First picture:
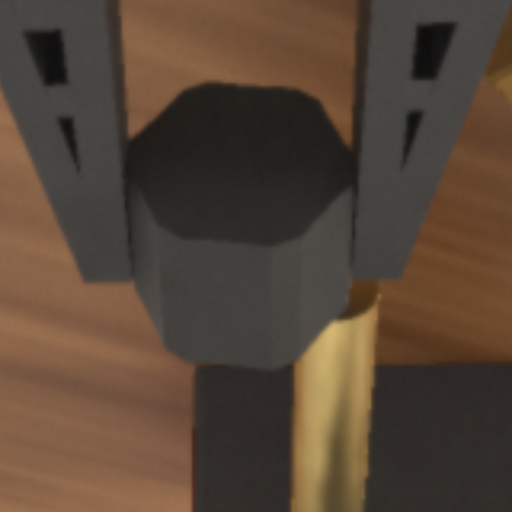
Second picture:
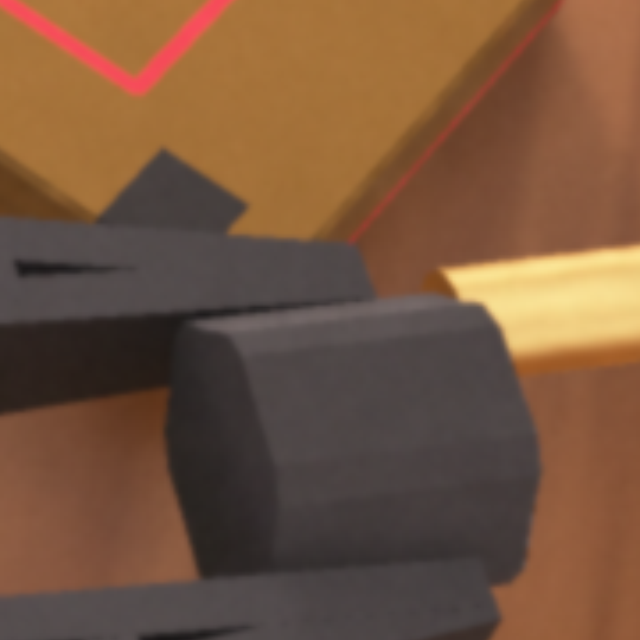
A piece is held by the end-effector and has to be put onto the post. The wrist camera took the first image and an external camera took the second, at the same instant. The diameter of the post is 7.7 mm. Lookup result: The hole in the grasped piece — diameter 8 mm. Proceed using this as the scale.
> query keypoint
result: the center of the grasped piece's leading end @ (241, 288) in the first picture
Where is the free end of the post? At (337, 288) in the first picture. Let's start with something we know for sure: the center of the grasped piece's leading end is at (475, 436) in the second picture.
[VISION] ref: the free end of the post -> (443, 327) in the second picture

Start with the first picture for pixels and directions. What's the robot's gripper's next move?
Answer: Move the piece 8.8 mm right and 1.2 mm farther from the camera. Then push it straight on.

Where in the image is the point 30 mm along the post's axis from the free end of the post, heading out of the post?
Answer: (347, 54)

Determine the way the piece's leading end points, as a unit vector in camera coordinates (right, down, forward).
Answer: [0.03, 0.62, 0.79]

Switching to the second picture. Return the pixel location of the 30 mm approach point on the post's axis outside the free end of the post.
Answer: (8, 381)

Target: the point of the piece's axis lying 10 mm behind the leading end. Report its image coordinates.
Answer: (328, 454)

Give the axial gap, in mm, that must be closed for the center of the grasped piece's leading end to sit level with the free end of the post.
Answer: 1.2 mm

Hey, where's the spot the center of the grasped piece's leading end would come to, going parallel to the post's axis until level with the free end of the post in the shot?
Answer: (493, 433)

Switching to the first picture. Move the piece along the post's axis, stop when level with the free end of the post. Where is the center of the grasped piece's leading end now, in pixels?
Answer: (241, 297)
